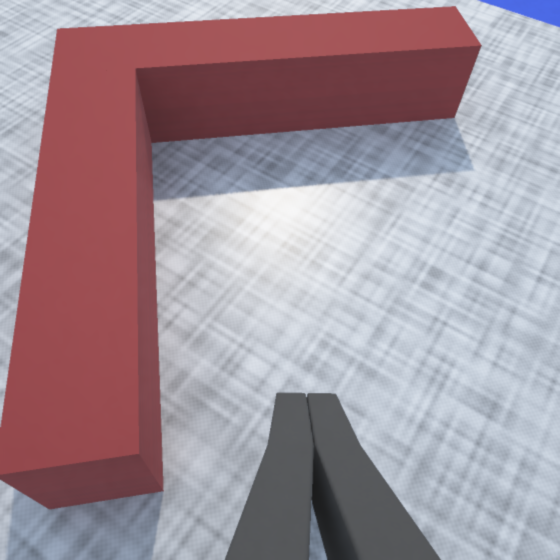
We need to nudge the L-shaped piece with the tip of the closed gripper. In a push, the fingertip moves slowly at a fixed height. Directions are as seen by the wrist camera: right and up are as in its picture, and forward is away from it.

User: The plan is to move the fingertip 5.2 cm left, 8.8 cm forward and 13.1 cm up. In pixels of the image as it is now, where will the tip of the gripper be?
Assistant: (169, 48)

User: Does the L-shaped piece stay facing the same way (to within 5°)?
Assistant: Yes.
